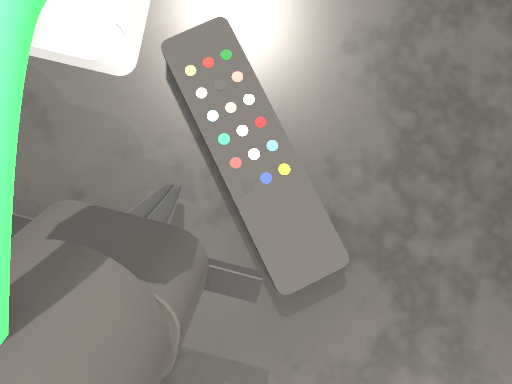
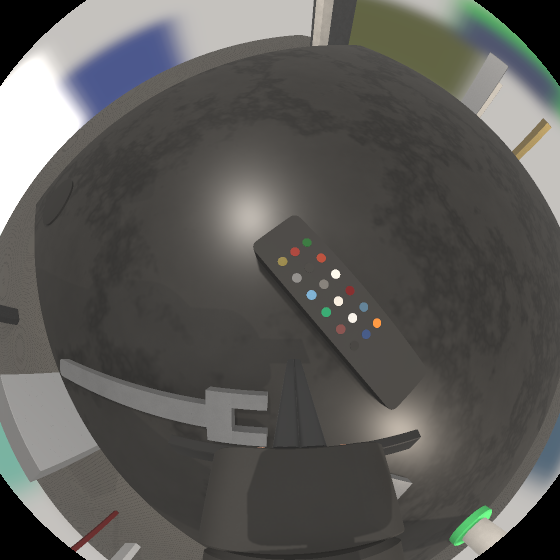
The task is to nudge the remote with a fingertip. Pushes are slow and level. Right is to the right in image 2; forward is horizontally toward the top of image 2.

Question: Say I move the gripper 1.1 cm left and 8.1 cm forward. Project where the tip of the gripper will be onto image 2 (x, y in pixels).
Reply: (278, 252)

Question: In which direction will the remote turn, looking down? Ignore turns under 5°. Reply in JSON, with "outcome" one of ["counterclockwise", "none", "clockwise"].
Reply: {"outcome": "clockwise"}

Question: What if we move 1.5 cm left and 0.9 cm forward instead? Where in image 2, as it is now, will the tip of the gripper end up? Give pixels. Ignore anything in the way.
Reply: (272, 348)

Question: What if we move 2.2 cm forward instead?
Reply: (293, 330)
